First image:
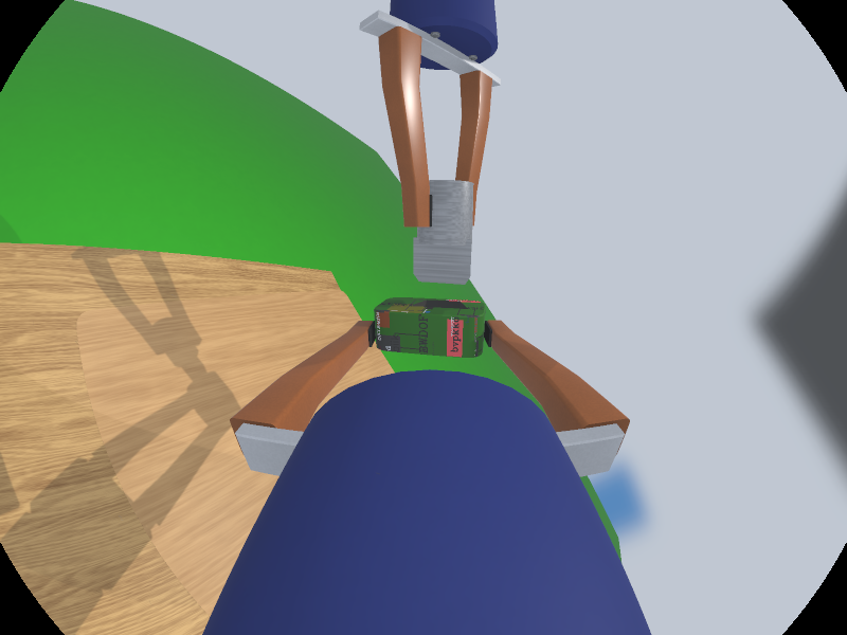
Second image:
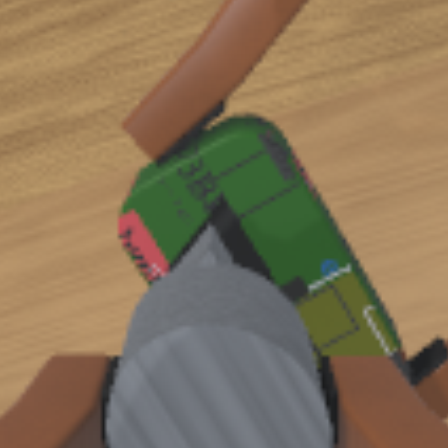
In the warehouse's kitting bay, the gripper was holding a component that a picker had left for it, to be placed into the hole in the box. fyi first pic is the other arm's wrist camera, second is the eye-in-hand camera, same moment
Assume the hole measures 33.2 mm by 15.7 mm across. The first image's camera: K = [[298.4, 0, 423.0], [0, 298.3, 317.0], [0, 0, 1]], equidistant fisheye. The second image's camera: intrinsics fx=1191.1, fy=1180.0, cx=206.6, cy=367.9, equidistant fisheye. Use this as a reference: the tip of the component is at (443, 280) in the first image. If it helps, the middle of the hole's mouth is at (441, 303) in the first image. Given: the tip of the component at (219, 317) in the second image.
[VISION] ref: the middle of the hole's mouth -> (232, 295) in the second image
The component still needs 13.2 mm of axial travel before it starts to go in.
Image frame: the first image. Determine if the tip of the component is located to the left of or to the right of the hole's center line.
Right
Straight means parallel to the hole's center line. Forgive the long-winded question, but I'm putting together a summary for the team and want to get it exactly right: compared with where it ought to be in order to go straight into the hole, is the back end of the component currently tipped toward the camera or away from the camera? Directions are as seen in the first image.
Toward
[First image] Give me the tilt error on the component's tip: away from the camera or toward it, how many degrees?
Away from the camera, 2°
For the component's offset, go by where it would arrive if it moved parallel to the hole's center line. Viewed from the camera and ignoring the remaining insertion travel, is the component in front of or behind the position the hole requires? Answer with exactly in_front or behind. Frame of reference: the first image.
behind
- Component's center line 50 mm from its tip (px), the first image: (445, 192)
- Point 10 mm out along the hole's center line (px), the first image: (441, 286)
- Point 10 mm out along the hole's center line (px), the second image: (232, 312)
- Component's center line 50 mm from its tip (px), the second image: (219, 423)
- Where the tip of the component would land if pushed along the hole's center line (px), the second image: (221, 295)
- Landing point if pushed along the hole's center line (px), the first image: (443, 303)
